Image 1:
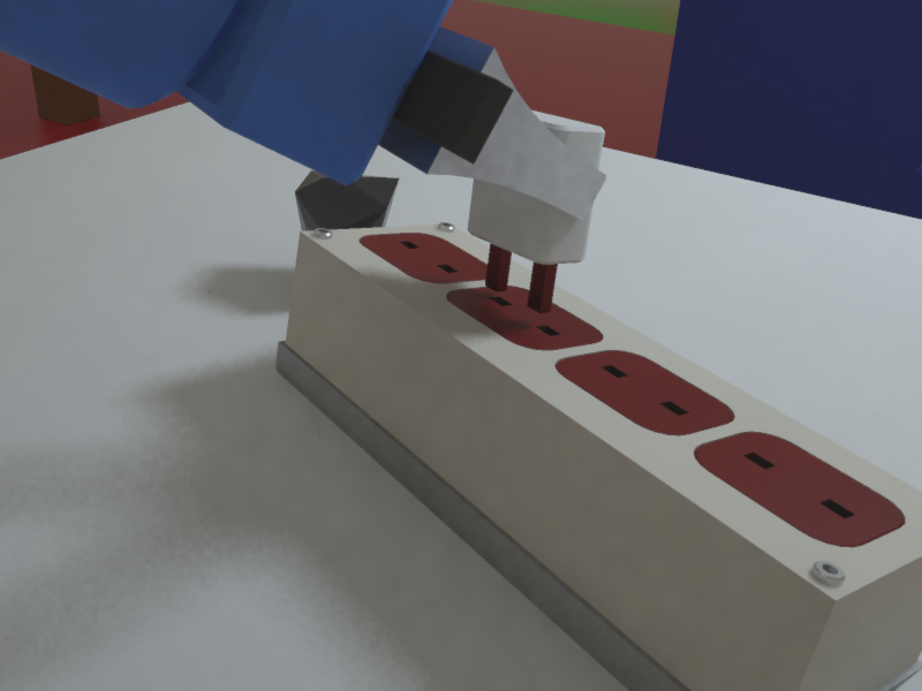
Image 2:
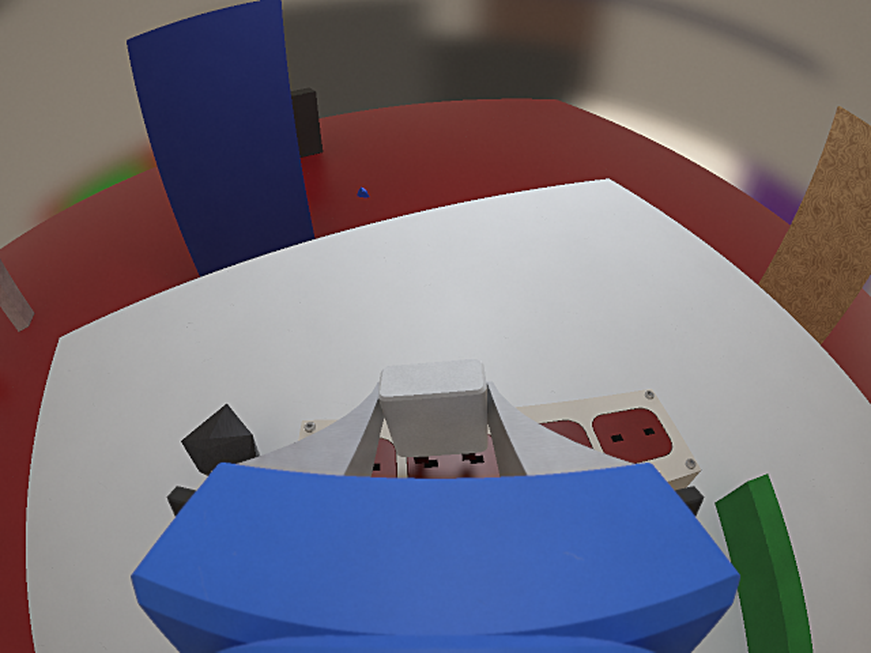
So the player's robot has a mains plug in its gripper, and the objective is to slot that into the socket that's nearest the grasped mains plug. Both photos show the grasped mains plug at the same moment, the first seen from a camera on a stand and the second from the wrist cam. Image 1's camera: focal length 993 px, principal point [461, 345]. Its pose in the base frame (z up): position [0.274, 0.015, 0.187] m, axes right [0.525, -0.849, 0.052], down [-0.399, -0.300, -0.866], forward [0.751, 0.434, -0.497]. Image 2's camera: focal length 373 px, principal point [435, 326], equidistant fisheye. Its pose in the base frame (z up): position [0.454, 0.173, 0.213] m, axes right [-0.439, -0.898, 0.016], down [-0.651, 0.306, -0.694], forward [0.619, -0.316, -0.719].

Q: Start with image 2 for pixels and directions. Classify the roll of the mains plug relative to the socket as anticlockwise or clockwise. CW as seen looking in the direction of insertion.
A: Clockwise
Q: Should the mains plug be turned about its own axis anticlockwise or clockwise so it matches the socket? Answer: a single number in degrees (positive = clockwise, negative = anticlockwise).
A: -5
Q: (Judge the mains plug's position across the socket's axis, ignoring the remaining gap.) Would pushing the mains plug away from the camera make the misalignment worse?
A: No
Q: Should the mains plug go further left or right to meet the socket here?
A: right
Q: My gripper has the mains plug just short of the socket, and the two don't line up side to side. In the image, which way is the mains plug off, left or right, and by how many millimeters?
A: Left, 4.1 mm
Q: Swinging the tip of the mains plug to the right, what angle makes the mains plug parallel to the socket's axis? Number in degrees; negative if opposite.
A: -6
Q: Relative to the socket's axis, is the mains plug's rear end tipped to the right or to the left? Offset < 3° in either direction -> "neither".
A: Left
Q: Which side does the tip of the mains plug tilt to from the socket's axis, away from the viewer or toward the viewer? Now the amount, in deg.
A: Away, 1°
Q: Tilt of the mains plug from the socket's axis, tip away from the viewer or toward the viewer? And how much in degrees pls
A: Away, 1°
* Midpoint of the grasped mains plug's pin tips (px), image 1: [516, 299]
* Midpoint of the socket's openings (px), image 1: [523, 315]
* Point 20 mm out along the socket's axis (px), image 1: [538, 253]
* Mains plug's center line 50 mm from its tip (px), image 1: [539, 133]
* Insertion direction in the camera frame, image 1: [-0.19, 0.90, 0.40]
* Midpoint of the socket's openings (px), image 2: [453, 461]
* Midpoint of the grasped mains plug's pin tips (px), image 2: [445, 459]
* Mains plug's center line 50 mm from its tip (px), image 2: [432, 386]
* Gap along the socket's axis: 3.6 mm
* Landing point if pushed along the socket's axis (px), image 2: [445, 463]
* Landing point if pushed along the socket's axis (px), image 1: [514, 310]
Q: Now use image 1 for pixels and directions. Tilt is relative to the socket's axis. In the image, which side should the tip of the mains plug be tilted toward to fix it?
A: Left
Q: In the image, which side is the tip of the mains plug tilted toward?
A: Right
